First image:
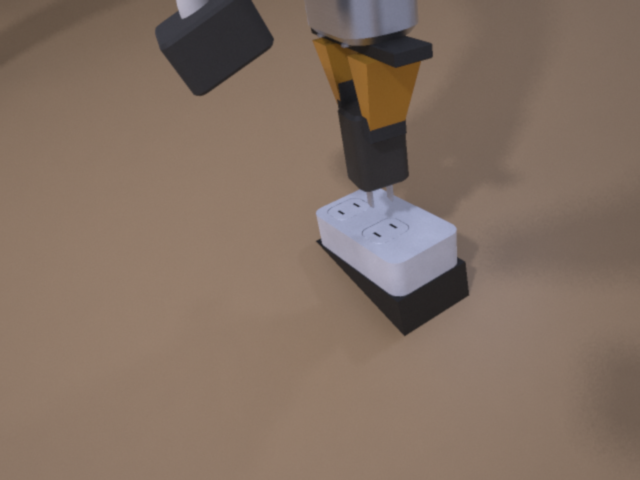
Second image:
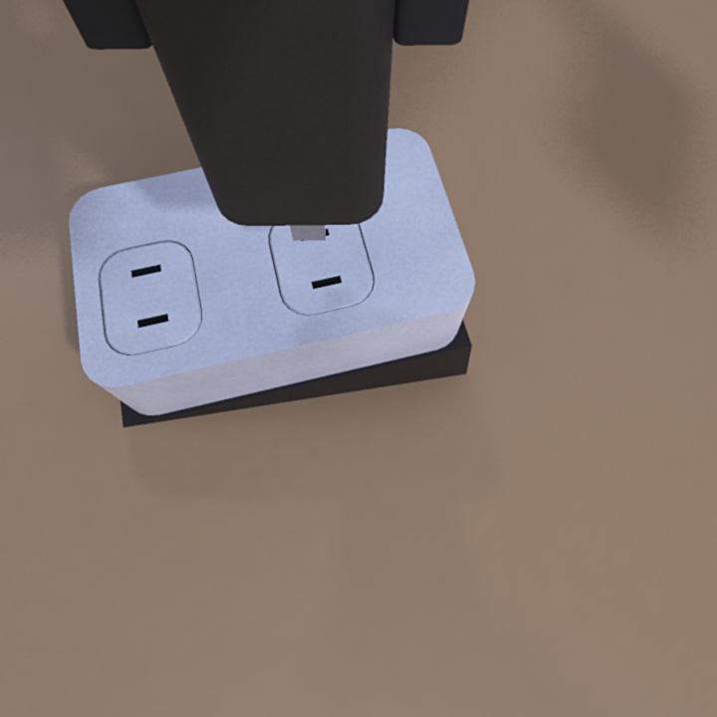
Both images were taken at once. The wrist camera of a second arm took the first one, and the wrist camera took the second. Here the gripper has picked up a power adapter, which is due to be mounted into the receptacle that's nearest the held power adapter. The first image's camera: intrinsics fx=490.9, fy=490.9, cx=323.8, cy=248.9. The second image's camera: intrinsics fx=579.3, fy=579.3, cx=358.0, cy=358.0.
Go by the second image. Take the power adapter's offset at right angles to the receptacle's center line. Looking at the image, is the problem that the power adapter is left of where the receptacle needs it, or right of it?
It's left of it.
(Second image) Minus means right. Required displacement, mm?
-0.8 mm
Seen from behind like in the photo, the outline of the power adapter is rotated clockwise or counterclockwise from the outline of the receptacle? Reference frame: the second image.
clockwise
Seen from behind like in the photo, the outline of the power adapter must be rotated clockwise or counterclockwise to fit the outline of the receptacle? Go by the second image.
counterclockwise
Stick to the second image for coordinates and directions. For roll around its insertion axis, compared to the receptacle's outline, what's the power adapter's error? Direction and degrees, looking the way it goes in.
Clockwise 13.2°
